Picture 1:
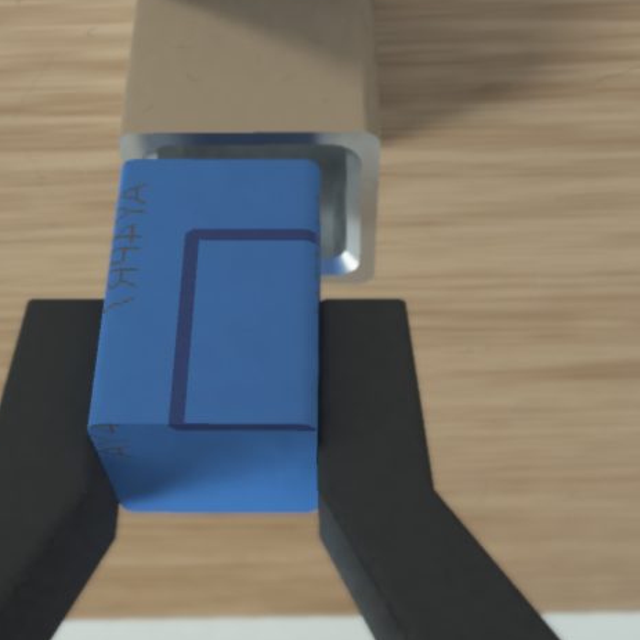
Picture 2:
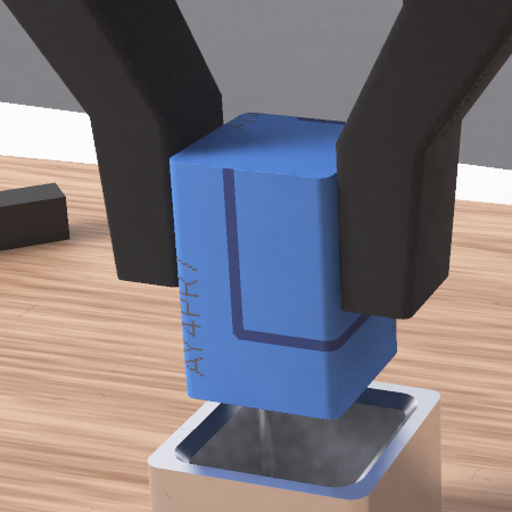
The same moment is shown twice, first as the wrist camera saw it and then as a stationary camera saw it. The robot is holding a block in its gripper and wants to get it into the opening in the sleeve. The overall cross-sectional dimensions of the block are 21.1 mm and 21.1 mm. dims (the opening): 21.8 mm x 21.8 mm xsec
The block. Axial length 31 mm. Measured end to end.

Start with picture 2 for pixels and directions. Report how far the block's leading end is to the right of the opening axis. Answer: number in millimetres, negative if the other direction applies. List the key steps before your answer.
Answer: Leading end at (295, 372), opening at (300, 426)
Gap along the axis ≈ 4.8 mm
Pushed straight in, it lands at (296, 405)
Its miss has a component of 2.4 px to the left
Scale that way ≈ 7.82 px/mm
Offset = 2.4 / 7.82 = 0.3 mm
Answer: -0.3

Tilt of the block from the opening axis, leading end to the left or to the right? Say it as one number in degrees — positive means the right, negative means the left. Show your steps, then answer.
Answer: Leading end at (295, 372)
30 mm back along its center line: (284, 154)
If it were straight, that would be at (285, 154)
The difference has a component of 0.6 px to the left
At about 8.19 px/mm, that's 0.6 / 8.19 = 0.1 mm
Its rear end leans asin(0.1 / 30) = 0° that way
Answer: 0

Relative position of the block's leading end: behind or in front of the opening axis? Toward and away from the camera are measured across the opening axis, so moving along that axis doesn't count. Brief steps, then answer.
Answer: Picture 2: leading end at (295, 372), opening at (300, 426)
Picture 1: leading end at (227, 221), opening at (256, 215)
Let g be the gap along the axis, d the offset away from picture 2's camera, and s the offset to the right in picture 2
s ≈ -0.3 mm
In picture 2 it looks 7.0 mm out along the axis: 0.88 g + 0.48 d = 7.0
In picture 1 it looks 0.8 mm out along the axis: 0.79 g - 0.53 d - 0.32 s = 0.8
Solving: g = 4.8 mm, d = 5.8 mm
Answer: Behind

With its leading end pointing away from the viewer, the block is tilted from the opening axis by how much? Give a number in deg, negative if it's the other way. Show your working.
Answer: If it were straight, the block would be seen about 63° from end-on
It's seen about 64° from end-on
Its rear end leans 64 - 63 = 1° away from the viewer, so its leading end points toward the viewer
Answer: -1
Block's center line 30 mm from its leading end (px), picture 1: (212, 459)
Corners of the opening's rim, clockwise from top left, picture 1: (152, 155), (347, 154), (346, 267), (179, 268)
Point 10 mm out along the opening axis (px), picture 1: (253, 284)
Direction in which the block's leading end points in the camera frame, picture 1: [0.00, -0.87, 0.49]
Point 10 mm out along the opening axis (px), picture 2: (296, 356)
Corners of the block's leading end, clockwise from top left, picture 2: (182, 397), (257, 329), (400, 349), (337, 421)
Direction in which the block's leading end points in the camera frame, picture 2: [-0.01, 0.94, 0.34]
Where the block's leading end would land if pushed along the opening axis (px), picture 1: (229, 188)

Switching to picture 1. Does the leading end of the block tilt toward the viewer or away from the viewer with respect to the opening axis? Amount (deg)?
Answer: 0 deg
